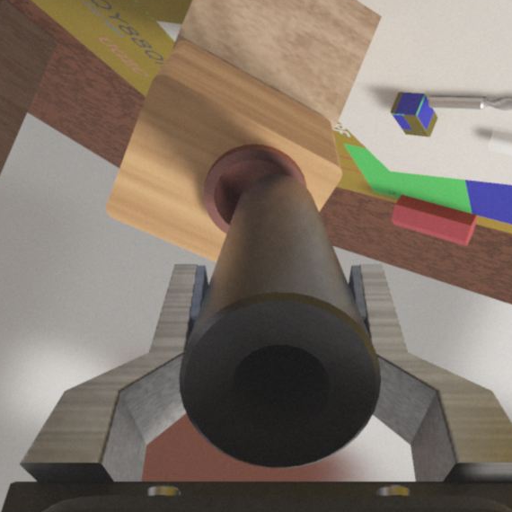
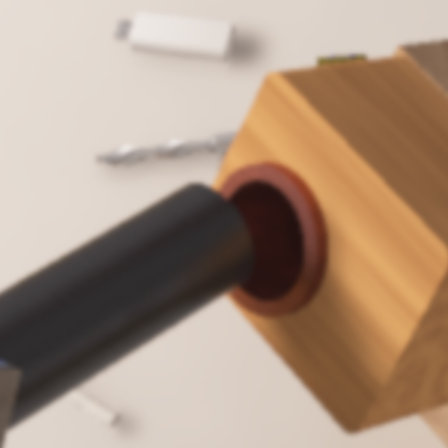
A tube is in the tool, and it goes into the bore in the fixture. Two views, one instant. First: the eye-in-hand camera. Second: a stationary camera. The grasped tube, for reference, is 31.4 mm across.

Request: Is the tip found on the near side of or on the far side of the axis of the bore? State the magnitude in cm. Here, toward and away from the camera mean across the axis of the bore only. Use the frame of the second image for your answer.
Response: 0.7 cm to the far side

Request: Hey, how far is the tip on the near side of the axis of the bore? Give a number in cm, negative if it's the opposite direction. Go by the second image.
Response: -0.7

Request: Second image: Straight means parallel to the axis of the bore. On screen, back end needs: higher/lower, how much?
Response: Higher, 16°

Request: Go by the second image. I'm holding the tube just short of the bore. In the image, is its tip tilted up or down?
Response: Up

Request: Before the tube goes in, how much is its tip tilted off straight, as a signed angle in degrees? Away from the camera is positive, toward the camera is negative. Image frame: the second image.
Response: -7°

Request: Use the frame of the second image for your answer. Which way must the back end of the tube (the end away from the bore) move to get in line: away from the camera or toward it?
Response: Toward it
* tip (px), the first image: (276, 214)
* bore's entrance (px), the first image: (255, 199)
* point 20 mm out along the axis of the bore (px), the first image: (253, 224)
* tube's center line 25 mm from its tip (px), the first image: (276, 229)
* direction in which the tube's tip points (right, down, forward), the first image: [-0.01, -0.36, 0.93]
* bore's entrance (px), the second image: (261, 240)
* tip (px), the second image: (212, 234)
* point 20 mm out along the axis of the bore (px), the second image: (208, 251)
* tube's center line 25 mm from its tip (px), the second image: (144, 275)
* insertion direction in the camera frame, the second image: [0.64, -0.01, 0.77]
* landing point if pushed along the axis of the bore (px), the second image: (240, 229)
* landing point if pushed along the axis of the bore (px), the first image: (276, 202)

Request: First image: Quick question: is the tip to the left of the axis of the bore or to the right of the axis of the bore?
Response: right

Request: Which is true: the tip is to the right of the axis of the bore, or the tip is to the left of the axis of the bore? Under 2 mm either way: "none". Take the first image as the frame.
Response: right

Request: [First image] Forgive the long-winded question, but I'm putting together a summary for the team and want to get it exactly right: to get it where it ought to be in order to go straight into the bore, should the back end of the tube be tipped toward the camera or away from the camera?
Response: Away
